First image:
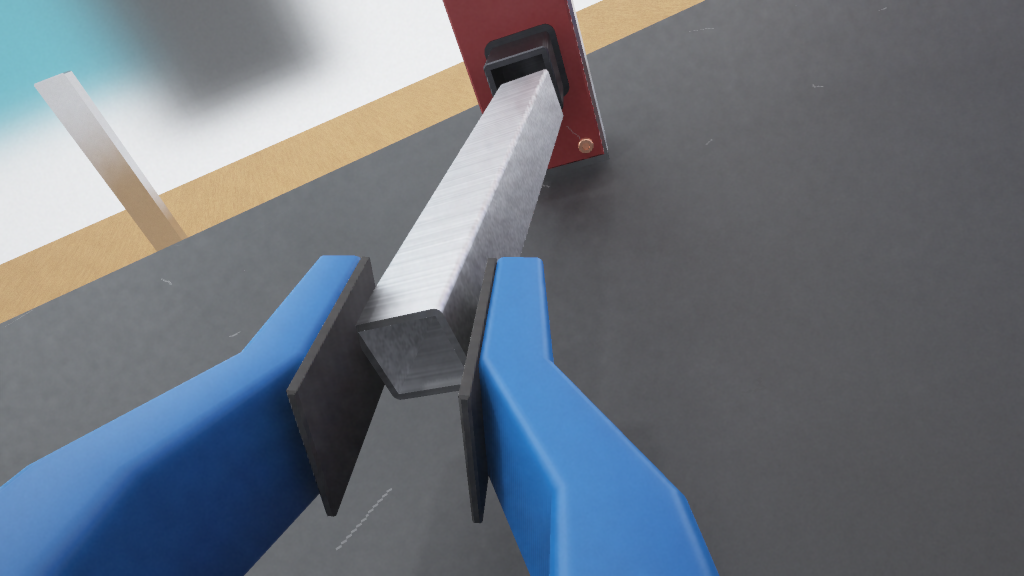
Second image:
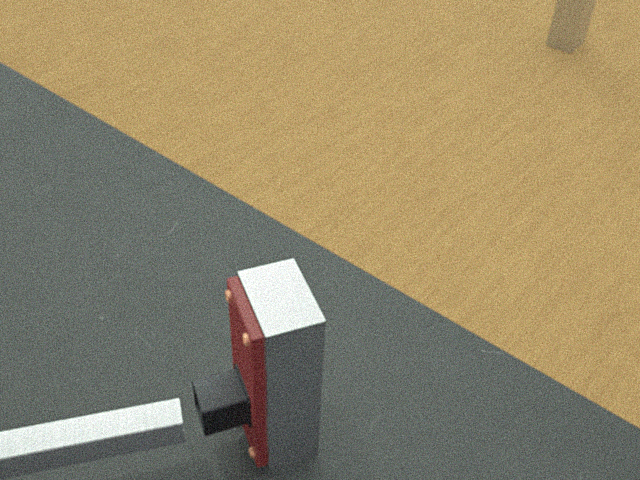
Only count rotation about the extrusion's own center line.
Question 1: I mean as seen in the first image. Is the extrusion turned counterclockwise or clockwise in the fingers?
Counterclockwise

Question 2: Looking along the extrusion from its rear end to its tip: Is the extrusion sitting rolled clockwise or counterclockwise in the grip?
Counterclockwise

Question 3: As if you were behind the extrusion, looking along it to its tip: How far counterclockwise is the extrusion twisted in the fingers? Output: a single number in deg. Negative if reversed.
20

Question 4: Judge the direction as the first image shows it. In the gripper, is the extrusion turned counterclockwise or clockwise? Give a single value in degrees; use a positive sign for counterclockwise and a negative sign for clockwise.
20
